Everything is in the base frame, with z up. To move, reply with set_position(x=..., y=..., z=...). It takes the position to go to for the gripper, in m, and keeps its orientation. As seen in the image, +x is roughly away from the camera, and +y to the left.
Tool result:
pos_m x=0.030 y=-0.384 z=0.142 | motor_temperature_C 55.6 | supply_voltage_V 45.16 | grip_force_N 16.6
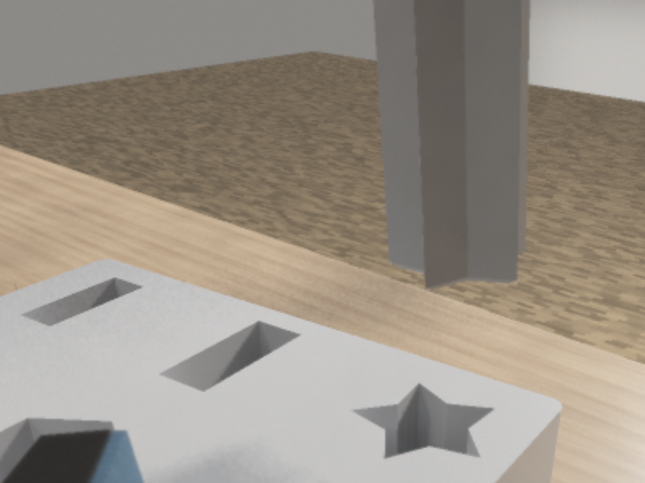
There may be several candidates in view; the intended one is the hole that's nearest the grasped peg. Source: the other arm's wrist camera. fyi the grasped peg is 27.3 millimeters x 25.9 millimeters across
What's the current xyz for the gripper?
x=0.030 y=-0.384 z=0.142
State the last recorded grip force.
16.6 N
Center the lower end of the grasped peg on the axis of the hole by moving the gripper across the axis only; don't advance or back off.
set_position(x=0.020, y=-0.378, z=0.142)
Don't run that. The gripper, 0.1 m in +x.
set_position(x=0.130, y=-0.384, z=0.142)
